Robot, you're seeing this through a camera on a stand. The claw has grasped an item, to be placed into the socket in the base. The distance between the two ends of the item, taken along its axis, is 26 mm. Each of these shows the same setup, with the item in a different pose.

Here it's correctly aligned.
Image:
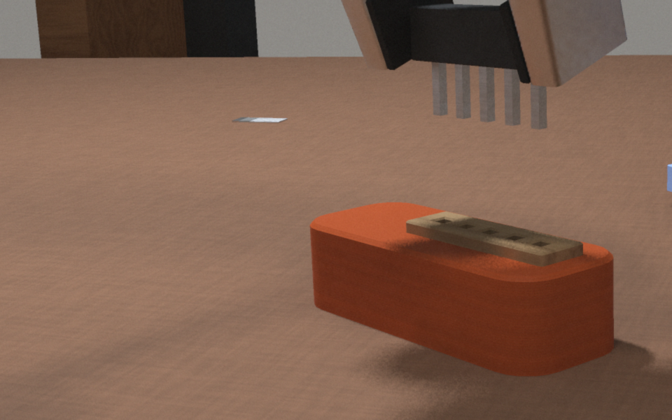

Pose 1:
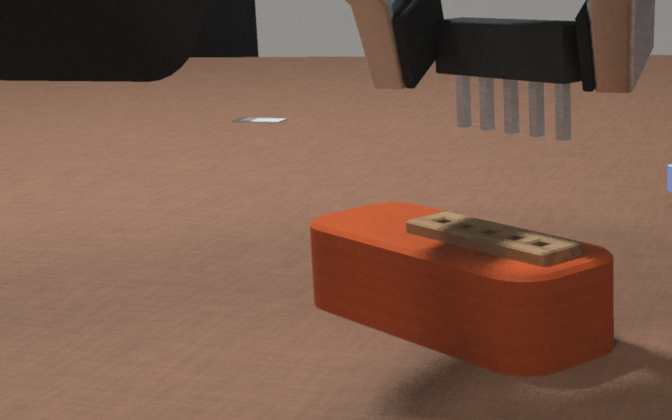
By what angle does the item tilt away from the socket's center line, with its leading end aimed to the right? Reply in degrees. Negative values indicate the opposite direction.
0.3
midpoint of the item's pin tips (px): [511, 132]

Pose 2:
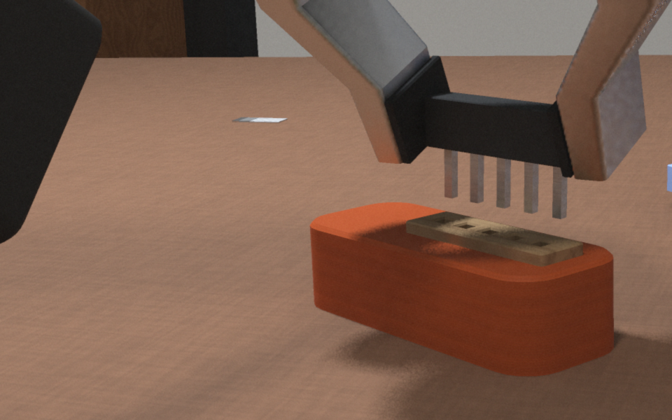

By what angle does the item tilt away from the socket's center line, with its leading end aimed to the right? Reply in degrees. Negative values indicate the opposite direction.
-1.6
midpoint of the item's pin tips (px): [503, 206]

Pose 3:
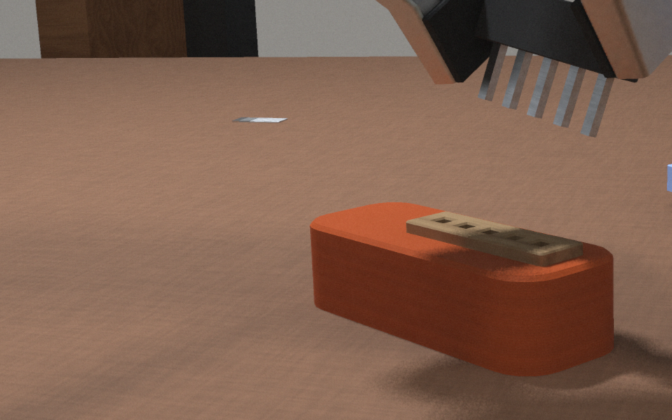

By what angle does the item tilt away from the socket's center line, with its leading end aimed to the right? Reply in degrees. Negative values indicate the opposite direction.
-17.5
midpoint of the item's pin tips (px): [534, 116]

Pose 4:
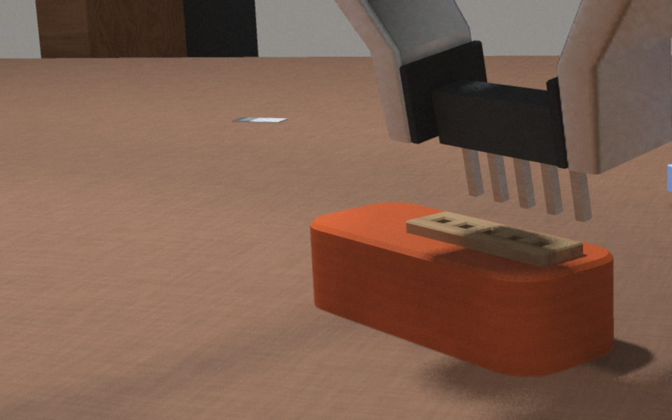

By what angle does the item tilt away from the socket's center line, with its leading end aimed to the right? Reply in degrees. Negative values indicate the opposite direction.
6.8
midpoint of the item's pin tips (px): [527, 206]

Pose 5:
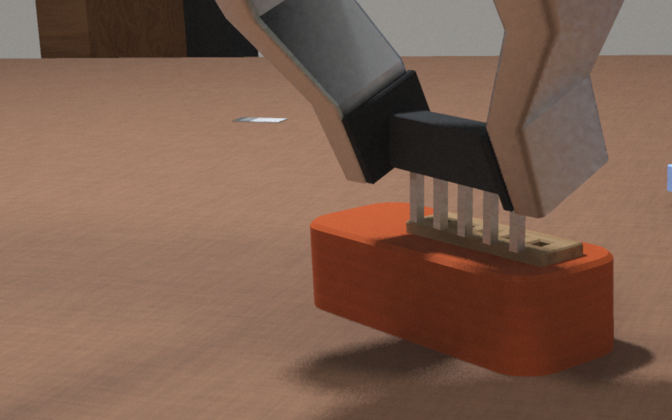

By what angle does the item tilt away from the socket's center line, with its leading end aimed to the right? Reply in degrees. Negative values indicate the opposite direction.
-2.0
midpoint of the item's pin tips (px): [464, 235]

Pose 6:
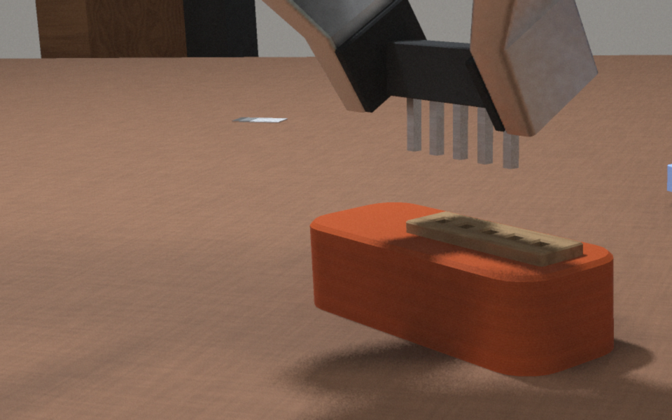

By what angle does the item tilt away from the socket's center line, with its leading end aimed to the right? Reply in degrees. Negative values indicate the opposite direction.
-1.6
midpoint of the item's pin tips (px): [460, 158]

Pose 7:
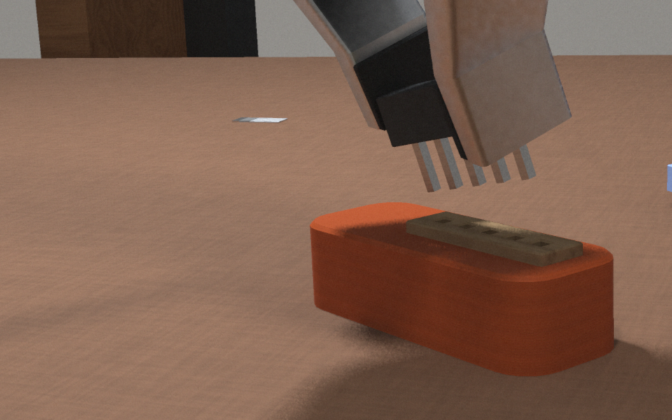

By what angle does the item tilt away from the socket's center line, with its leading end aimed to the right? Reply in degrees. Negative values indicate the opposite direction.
16.3
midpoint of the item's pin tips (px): [479, 184]
